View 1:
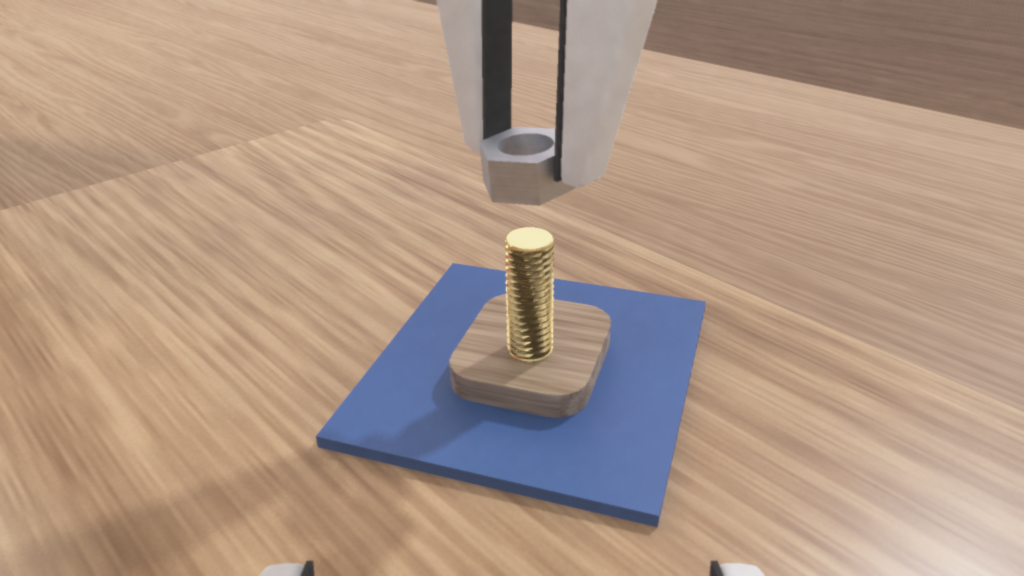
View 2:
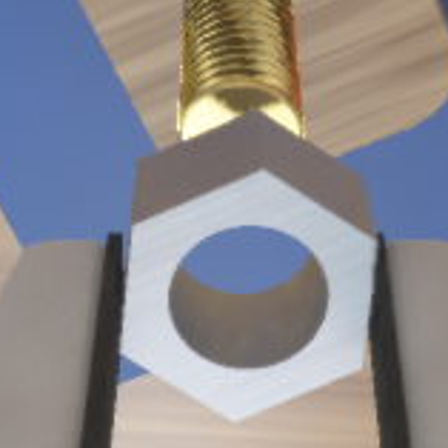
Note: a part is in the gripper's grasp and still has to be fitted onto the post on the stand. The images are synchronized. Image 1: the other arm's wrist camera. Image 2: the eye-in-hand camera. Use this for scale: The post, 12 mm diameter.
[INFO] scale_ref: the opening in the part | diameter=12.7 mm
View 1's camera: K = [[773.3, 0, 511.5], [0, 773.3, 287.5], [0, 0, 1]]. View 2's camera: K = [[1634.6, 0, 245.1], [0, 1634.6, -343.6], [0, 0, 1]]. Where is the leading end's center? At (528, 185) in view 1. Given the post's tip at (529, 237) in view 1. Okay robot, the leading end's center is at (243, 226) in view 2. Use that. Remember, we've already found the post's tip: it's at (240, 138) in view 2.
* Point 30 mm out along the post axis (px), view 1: (528, 116)
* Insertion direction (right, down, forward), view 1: [0.02, 0.85, 0.52]
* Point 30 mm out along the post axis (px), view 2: (244, 360)
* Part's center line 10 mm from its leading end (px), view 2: (248, 296)
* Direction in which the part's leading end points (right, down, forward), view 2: [-0.04, -0.21, 0.98]
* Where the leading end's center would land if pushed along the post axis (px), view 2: (241, 138)
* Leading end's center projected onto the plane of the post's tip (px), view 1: (529, 237)

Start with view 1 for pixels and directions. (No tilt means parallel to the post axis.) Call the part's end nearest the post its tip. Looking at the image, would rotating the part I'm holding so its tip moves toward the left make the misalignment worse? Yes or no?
No

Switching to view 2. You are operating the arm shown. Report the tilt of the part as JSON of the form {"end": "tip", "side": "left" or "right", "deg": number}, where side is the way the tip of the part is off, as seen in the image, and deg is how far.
{"end": "tip", "side": "left", "deg": 1.8}

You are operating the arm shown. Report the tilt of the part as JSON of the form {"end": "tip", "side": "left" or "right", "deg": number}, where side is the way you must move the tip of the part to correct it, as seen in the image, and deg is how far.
{"end": "tip", "side": "right", "deg": 1.8}

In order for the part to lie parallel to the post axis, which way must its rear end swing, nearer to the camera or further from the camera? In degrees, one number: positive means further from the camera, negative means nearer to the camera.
3.3
